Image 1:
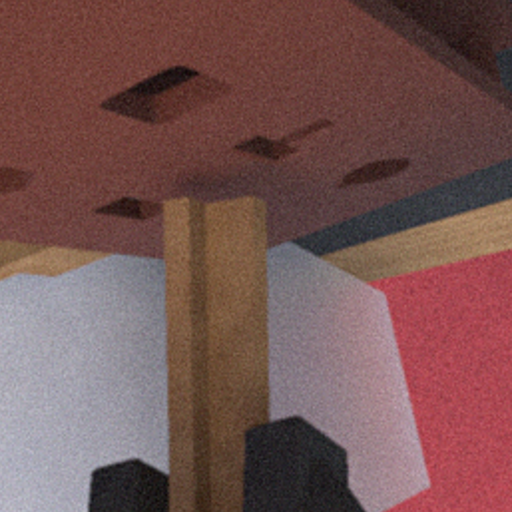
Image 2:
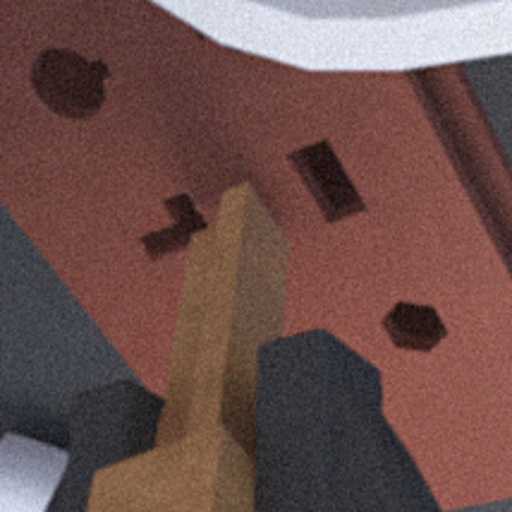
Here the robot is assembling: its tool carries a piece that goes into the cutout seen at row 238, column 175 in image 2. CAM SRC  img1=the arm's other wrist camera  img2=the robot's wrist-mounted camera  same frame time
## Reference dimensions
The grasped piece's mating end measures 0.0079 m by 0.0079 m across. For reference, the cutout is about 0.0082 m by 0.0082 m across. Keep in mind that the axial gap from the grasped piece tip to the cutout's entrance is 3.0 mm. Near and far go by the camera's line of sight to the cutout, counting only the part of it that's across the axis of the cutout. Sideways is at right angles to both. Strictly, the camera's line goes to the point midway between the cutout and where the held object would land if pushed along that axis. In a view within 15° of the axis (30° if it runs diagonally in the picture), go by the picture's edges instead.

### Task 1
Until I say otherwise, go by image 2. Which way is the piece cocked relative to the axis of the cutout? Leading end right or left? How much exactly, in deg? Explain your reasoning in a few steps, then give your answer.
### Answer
Leading end at (233, 228)
30 mm back along its center line: (203, 457)
If it were straight, that would be at (123, 447)
The difference has a component of 74.4 px right
At about 12.8 px/mm, that's 74.4 / 12.8 = 5.8 mm
Its back end leans asin(5.8 / 30) = 11° that way, so its leading end points left
Final answer: 11° left

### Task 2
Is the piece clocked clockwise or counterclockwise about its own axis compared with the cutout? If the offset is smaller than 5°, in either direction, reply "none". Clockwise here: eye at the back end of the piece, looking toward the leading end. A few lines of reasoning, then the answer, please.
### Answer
Across its leading end, its midline runs from (198, 244) to (269, 213)
Matched to the cutout, that would run from (199, 244) to (268, 212)
So it's rolled about 2° clockwise
Final answer: none

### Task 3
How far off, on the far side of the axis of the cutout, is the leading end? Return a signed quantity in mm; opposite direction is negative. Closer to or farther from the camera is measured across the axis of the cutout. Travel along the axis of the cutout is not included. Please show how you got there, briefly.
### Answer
Image 2: leading end at (233, 228), cutout at (175, 238)
Image 1: leading end at (223, 205), cutout at (290, 141)
Let g be the gap along the axis, d the offset away from image 2's camera, and s the offset to the right in image 2
s ≈ 4.6 mm
In image 2 it looks -3.6 mm out along the axis: 0.66 g + 0.75 d - 0.02 s = -3.6
In image 1 it looks 4.0 mm out along the axis: 0.95 g - 0.27 d - 0.16 s = 4.0
Solving: g = 2.9 mm, d = -7.3 mm
Final answer: -7.3

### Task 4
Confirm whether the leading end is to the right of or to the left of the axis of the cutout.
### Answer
right

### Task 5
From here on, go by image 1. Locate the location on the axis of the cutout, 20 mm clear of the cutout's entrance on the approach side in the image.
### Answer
(342, 357)

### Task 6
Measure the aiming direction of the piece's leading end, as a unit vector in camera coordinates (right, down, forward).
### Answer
[-0.02, -1.00, 0.00]

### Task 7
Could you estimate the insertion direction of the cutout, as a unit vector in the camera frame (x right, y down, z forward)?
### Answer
[-0.23, -0.97, -0.01]

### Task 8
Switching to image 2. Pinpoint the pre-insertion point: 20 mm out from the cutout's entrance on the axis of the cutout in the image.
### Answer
(103, 366)

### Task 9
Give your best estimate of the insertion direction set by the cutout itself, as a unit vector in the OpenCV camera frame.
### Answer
[0.23, -0.67, 0.70]

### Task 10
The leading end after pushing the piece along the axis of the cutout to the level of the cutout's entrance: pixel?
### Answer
(242, 211)

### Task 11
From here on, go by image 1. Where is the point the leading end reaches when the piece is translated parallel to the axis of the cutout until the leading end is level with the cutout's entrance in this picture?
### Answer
(215, 174)

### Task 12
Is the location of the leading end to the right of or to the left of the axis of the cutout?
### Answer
left

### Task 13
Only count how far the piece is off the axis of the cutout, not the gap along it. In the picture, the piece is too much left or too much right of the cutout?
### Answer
Too much left
